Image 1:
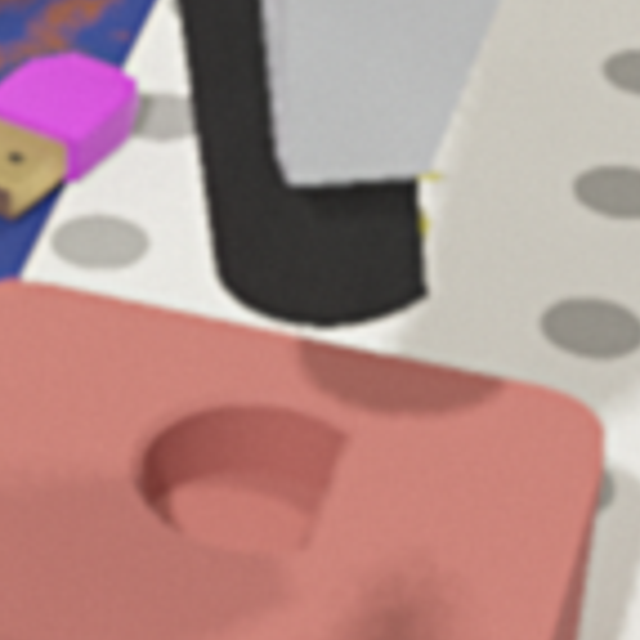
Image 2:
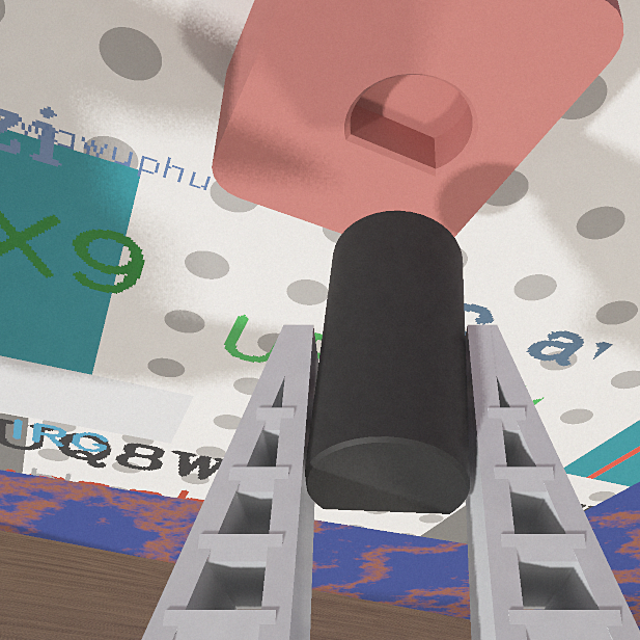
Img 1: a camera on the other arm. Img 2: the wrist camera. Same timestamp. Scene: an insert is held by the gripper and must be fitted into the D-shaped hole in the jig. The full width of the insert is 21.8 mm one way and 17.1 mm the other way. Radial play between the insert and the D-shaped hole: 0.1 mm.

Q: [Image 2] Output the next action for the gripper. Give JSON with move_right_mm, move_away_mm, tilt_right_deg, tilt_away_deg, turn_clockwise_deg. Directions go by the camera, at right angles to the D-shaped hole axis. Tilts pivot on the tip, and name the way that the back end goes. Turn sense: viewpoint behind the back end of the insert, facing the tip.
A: {"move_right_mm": 2.7, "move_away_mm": -4.8, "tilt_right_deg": 2, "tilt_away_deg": 10, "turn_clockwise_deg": 28}
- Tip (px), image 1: x=334, y=253
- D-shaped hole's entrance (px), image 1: x=258, y=469
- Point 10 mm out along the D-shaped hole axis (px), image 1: x=264, y=383
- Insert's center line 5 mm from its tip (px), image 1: x=330, y=208
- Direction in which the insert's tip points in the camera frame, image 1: [0.14, 0.79, 0.59]
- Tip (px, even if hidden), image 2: x=397, y=262
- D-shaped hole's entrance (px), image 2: x=411, y=131
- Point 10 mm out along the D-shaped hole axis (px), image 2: x=412, y=171
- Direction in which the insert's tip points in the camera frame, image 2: [0.04, -0.77, 0.63]
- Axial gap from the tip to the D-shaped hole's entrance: 25.9 mm
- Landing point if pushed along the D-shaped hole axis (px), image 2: x=396, y=152
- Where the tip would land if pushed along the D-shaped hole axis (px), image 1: x=315, y=482
